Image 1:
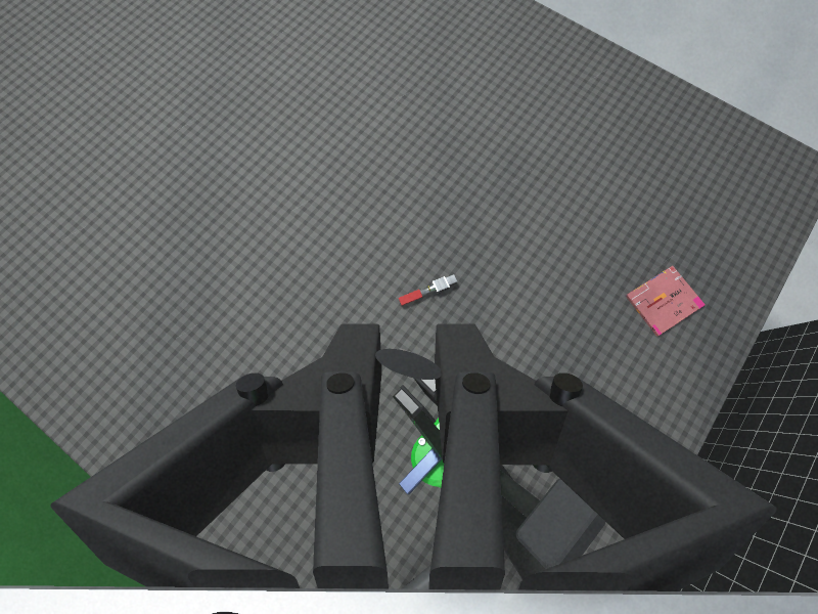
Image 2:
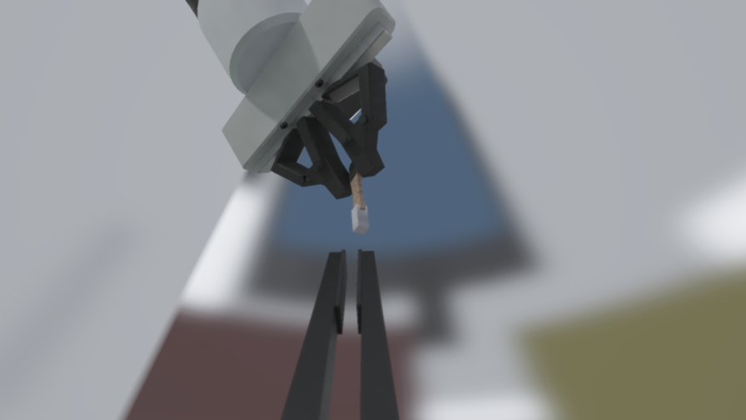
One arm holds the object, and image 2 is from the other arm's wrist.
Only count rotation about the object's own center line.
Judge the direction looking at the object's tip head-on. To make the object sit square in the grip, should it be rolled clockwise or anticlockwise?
clockwise
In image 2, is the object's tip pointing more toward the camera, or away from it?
toward
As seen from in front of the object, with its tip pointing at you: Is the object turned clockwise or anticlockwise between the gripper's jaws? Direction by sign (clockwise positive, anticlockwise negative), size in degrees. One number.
-17.4
